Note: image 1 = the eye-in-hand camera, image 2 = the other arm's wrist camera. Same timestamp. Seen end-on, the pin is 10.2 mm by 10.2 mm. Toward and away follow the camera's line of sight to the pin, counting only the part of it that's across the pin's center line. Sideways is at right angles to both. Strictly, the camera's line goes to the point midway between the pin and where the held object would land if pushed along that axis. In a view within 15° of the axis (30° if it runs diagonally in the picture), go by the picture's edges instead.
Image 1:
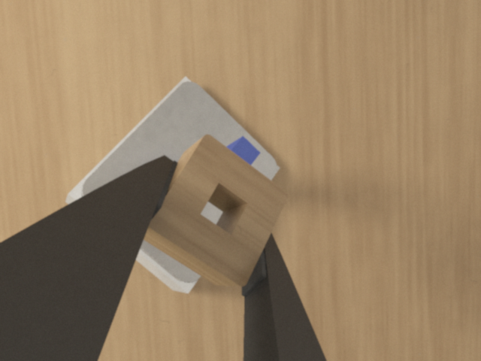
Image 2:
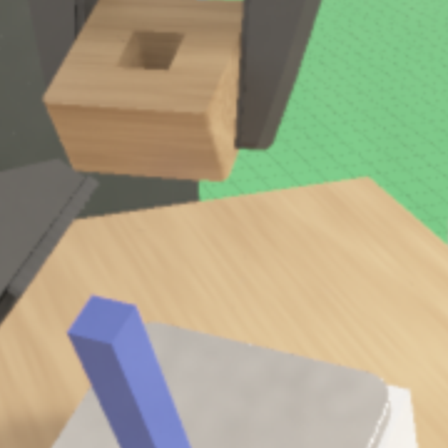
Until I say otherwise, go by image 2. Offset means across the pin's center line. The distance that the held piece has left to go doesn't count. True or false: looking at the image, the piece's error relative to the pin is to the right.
True
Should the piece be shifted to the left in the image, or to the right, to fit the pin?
It should be shifted to the left.
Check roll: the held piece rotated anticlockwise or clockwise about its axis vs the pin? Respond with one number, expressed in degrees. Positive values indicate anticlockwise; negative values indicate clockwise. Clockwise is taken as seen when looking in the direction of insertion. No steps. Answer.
7.8
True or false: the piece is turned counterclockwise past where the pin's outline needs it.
True
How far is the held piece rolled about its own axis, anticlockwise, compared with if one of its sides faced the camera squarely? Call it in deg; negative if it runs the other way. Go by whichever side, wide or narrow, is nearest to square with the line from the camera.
-30.7
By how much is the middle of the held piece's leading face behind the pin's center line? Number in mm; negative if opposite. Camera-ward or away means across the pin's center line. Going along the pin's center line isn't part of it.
27.7
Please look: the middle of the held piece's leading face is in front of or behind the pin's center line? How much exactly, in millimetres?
Behind, 27.7 mm
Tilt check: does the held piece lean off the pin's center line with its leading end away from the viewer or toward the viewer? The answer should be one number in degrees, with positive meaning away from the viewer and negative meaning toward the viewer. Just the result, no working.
1.5
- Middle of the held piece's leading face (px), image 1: (202, 216)
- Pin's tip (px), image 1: (245, 152)
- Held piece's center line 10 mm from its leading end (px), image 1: (213, 212)
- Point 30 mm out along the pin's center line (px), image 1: (282, 132)
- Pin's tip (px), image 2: (101, 318)
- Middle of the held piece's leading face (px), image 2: (173, 120)
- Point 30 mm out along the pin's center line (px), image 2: (55, 211)
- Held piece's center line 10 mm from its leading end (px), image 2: (161, 82)
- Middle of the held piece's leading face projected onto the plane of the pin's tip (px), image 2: (194, 189)
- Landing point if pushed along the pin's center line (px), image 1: (183, 221)
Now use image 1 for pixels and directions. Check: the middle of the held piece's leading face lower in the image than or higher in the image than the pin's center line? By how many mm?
Lower, 14.7 mm
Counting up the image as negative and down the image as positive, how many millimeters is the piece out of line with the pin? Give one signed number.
+14.7 mm
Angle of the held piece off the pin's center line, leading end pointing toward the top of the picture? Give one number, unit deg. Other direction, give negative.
-0.7
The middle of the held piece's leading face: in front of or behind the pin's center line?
In front
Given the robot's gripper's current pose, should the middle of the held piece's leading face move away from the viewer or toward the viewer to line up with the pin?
Away
